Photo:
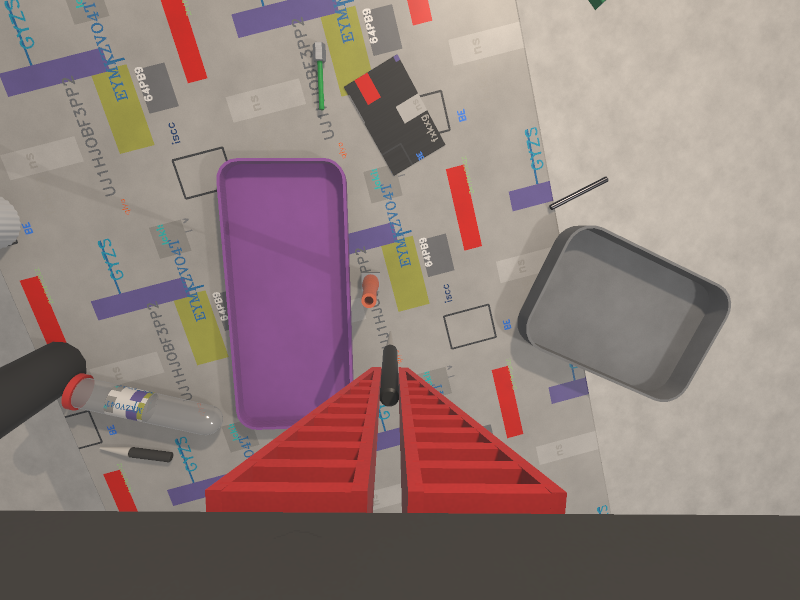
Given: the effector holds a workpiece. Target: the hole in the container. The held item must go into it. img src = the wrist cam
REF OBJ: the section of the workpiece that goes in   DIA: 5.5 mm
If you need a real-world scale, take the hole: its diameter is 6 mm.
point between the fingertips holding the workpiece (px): (389, 371)
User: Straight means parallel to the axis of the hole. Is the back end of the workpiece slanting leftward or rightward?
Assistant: It slants leftward.
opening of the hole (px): (368, 300)
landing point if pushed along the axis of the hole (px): (389, 324)
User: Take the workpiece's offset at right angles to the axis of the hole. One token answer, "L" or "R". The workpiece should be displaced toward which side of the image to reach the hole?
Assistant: L
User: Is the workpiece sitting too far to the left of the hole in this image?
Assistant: No
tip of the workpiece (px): (390, 331)
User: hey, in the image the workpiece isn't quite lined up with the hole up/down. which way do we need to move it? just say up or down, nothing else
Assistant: up
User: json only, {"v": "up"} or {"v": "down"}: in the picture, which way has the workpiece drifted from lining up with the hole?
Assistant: {"v": "down"}
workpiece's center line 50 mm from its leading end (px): (390, 354)
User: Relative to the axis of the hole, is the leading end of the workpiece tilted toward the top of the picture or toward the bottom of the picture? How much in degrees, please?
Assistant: 0 degrees
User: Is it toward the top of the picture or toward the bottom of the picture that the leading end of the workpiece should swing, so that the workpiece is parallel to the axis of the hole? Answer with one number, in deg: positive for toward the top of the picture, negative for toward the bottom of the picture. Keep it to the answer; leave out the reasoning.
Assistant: 0
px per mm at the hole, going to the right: 1.5
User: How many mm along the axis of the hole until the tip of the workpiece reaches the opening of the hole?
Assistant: Can't tell exactly from nearly end-on: probably 6 to 35 mm. A look from the side would settle it.
